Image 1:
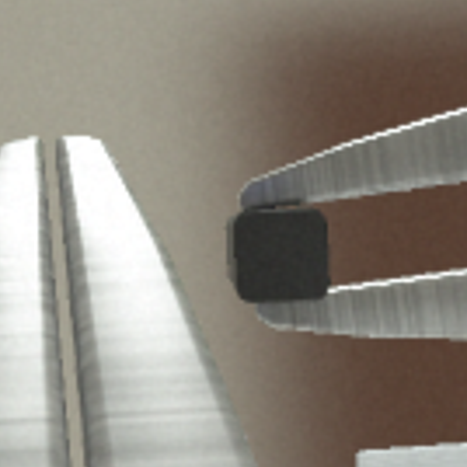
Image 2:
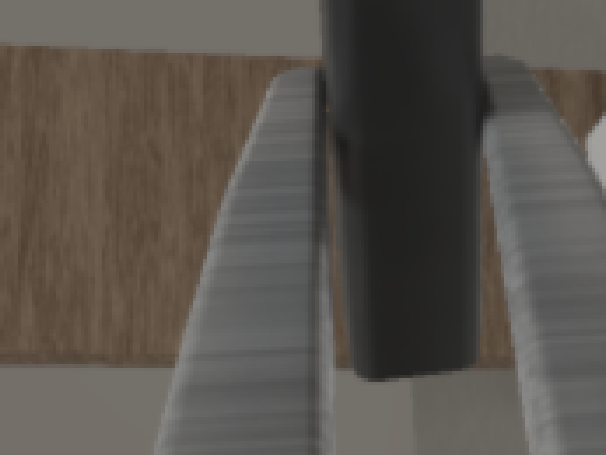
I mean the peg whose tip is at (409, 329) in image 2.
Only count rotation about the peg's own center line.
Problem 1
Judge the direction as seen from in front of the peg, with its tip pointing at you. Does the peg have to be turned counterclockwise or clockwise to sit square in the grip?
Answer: Counterclockwise

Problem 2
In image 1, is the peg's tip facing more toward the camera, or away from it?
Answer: Toward

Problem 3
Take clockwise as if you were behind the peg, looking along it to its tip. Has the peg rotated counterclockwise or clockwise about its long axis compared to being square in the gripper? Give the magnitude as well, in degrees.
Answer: 5° counterclockwise
